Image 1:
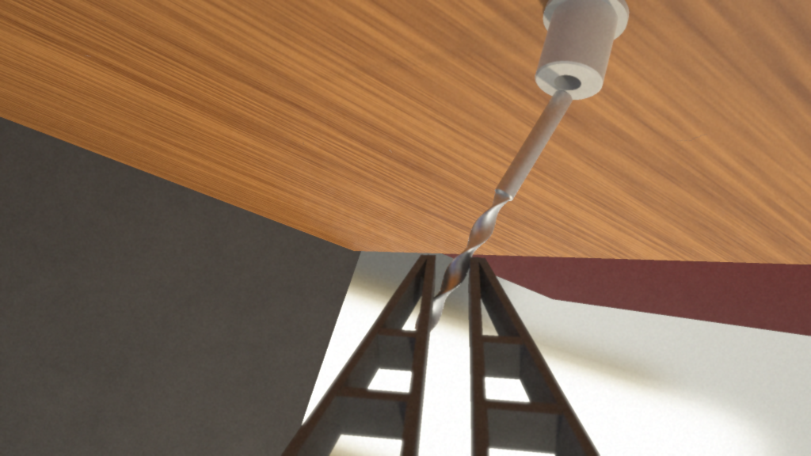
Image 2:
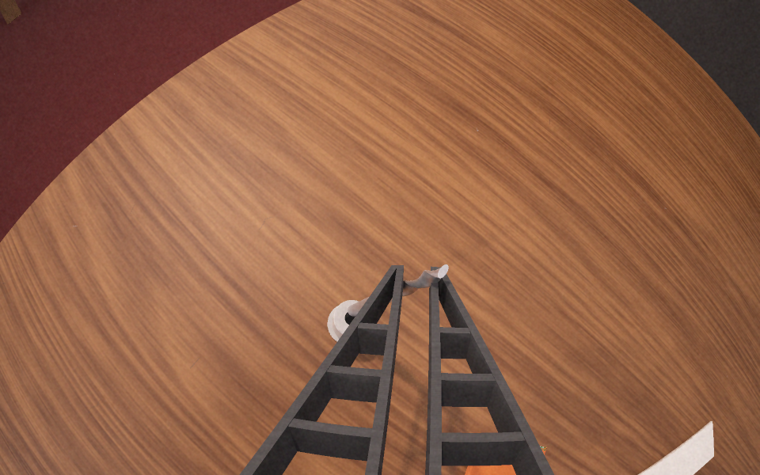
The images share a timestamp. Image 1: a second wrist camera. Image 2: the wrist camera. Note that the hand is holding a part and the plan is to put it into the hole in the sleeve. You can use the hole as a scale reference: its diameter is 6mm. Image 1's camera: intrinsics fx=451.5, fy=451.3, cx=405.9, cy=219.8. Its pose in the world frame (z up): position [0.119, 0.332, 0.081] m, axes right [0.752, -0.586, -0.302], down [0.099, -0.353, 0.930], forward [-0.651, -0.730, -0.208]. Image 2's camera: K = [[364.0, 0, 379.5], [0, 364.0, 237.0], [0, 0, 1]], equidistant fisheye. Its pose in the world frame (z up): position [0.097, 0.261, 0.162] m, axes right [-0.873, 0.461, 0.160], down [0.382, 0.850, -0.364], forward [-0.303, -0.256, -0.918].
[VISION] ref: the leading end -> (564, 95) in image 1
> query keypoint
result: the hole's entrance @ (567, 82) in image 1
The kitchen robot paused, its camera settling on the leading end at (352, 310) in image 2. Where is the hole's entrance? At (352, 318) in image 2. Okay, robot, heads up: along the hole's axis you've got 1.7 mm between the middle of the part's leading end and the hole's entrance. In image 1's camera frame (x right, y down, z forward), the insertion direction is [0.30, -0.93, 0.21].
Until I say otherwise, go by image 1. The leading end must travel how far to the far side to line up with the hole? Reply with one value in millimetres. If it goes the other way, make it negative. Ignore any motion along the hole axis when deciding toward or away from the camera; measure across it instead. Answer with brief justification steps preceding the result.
Leading end at (564, 95), hole at (567, 82)
Gap along the axis ≈ 1.7 mm
Pushed straight in, it lands at (565, 89)
Its miss has a component of 6.6 px to the far side
Scale that way ≈ 2.48 px/mm
Offset = 6.6 / 2.48 = 2.7 mm
Answer: -2.7

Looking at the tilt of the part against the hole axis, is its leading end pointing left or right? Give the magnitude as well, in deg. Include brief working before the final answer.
Leading end at (564, 95)
50 mm back along its center line: (452, 278)
If it were straight, that would be at (509, 303)
The difference has a component of 61.1 px left
At about 4.78 px/mm, that's 61.1 / 4.78 = 12.8 mm
Its back end leans asin(12.8 / 50) = 15° that way, so its leading end points right
Answer: 15° right
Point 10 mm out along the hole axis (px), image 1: (557, 121)
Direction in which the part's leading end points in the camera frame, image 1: [0.53, -0.83, 0.15]
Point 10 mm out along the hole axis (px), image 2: (354, 314)
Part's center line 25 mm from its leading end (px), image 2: (378, 299)
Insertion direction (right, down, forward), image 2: [-0.16, 0.36, 0.92]
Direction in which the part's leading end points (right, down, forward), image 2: [-0.41, 0.32, 0.85]
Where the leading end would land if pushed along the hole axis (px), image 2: (352, 311)

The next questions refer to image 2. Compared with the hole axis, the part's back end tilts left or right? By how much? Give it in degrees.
15° right

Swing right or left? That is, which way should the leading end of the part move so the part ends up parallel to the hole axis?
Right
